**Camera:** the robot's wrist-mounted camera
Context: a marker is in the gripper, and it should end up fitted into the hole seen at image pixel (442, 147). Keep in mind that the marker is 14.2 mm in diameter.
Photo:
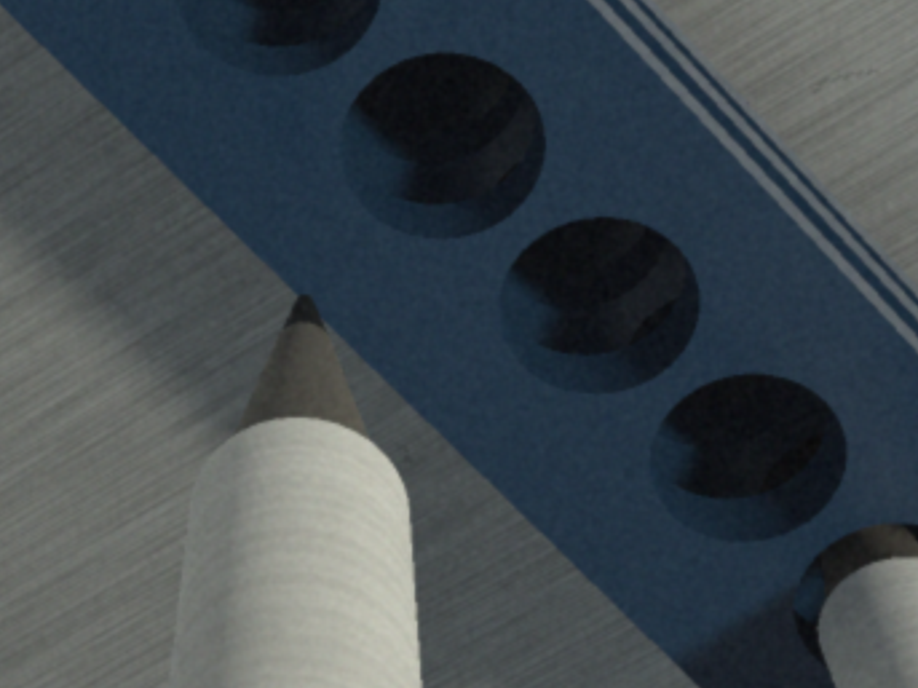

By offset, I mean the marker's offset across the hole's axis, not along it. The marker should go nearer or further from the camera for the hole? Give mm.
Nearer, 6.7 mm.

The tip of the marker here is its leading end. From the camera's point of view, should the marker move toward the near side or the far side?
Toward the near side.

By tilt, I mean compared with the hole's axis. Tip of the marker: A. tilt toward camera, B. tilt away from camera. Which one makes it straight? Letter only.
A

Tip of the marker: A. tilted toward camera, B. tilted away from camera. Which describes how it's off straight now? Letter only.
B

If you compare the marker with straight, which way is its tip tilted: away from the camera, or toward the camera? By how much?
Away from the camera, 2 degrees

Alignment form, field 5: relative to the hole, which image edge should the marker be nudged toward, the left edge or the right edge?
Right edge

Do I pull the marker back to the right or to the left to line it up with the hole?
right

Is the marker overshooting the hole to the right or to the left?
left
